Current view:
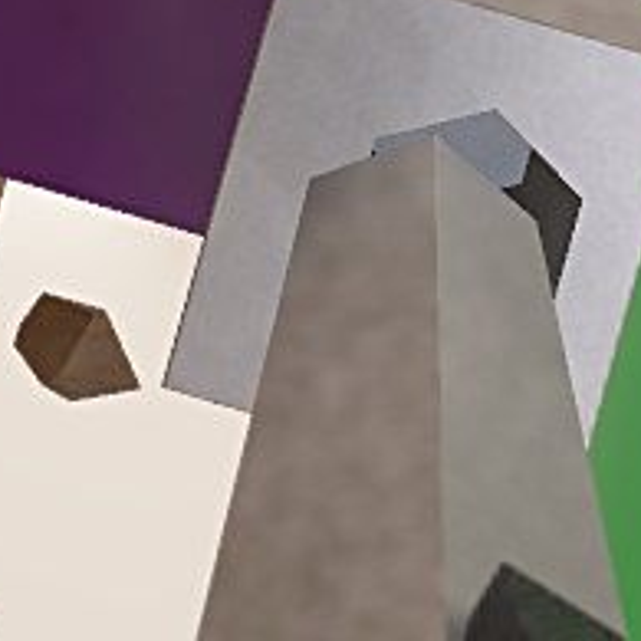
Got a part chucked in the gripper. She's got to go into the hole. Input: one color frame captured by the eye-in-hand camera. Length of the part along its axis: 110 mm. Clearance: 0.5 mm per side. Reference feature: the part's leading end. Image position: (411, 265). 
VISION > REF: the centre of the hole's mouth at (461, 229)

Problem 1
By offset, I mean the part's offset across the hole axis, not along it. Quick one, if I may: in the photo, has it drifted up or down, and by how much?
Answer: Up, 2.2 mm
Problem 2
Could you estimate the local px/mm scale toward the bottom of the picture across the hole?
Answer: 10.7
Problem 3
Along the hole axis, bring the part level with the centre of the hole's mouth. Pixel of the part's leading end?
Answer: (412, 205)
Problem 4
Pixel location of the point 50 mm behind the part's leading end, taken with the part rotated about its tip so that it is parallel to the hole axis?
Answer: (405, 498)
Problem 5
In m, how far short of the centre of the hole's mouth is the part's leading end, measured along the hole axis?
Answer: Can't tell exactly when looking along the axis: about 0.0110 to 0.0310 m. A side view would help.
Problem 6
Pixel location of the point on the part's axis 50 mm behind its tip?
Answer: (405, 498)
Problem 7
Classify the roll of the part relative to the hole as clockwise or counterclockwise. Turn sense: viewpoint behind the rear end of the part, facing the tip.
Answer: counterclockwise
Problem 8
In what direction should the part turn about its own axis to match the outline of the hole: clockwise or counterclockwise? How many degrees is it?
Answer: clockwise, 6°
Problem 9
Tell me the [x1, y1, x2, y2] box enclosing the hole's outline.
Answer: [345, 112, 578, 346]
